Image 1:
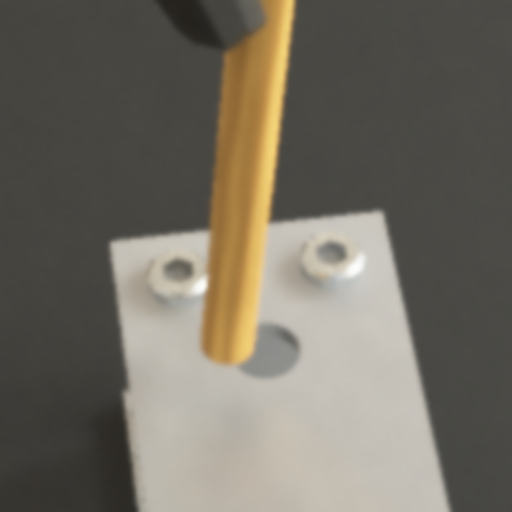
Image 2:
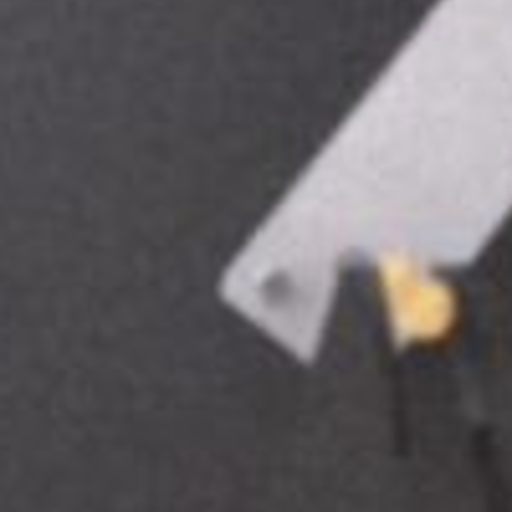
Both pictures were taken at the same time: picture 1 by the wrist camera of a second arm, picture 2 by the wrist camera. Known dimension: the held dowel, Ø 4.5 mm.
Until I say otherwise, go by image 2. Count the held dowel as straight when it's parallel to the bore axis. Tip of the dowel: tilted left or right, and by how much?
Right by 4°

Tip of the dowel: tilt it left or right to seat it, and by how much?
Left by 4°

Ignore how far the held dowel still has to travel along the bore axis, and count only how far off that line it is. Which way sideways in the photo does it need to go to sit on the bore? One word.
left

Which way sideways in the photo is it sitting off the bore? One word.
right

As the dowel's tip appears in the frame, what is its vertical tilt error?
Tip tilted down
